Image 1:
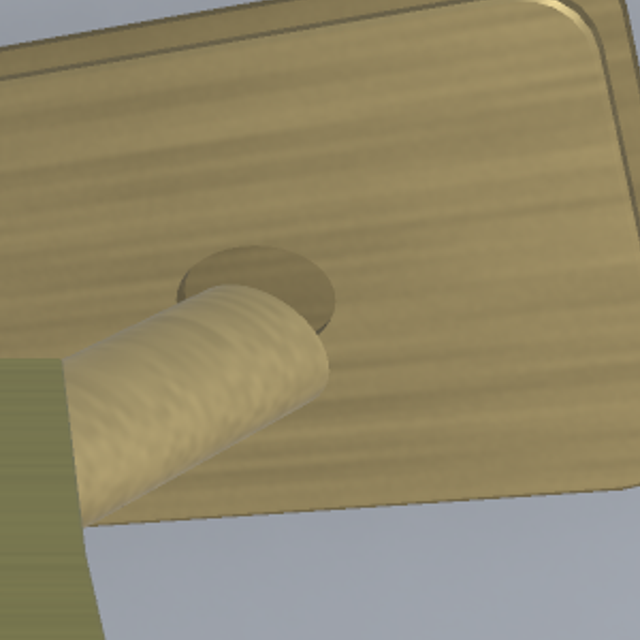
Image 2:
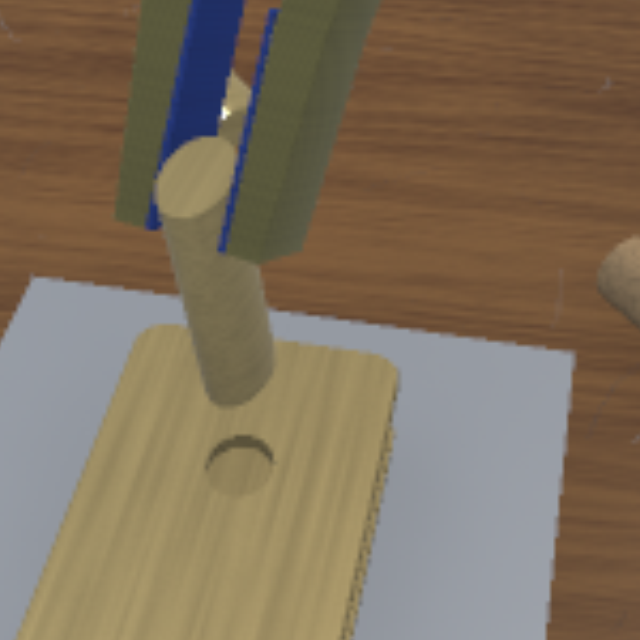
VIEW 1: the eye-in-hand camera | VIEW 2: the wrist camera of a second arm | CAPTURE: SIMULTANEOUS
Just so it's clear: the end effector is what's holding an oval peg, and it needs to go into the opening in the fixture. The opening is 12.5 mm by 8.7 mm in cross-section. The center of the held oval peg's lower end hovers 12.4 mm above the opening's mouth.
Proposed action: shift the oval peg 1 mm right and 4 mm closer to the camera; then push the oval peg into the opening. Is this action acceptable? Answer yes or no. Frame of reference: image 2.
No. Tilt the oval peg's back end 8 degrees right and 19 degrees farther from the camera, pivoting on its tip. Turn it 17 degrees counterclockwise, as seen from its back end. Then make that move, and guide it straight in.
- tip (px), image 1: (257, 345)
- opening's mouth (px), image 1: (254, 300)
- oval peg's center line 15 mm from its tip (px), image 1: (114, 419)
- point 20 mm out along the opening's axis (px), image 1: (169, 413)
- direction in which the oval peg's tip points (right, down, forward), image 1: [0.70, -0.27, 0.66]
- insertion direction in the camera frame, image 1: [0.40, -0.33, 0.86]
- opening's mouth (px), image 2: (240, 465)
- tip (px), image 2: (240, 369)
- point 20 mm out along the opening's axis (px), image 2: (245, 342)
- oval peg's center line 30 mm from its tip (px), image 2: (207, 228)
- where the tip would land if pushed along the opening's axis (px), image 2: (237, 443)
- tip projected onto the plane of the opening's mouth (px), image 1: (305, 279)

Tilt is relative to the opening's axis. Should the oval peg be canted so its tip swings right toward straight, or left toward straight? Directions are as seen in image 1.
Left

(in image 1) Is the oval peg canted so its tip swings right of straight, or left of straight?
Right
